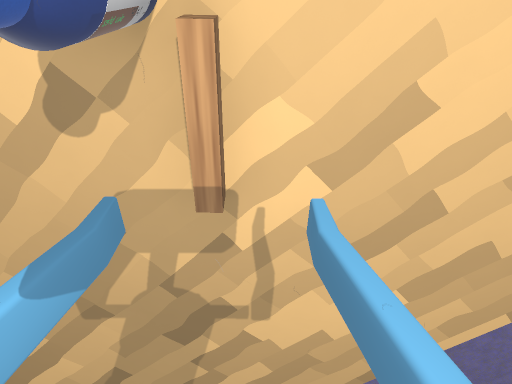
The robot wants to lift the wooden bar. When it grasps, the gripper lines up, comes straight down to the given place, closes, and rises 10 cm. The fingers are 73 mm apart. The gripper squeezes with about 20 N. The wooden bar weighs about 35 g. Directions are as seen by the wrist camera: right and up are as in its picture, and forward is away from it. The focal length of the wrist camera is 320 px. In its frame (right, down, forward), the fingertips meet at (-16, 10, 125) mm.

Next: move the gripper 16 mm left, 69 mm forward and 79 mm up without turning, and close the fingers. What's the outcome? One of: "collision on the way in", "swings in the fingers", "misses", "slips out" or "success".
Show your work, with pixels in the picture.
Open fingertips: (142, 77) and (263, 78)
Their height above the table: 10 mm
Way in: clear.
The fingers overlap it by 14 mm from their tips.
Width at the pads: 19 mm
Once gripped, the pads press on it head-on.
Weight: about 35 g
Center of mass: (205, 125), 29 mm horizontally from the middle of where it's gripped
The pads can hold that.
Answer: success

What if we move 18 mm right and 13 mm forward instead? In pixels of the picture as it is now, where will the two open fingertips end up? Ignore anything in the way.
(175, 213) and (344, 214)

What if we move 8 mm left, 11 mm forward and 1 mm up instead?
(114, 211) and (286, 213)

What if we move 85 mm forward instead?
(176, 206) and (287, 206)

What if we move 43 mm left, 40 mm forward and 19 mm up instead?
(70, 173) and (211, 175)
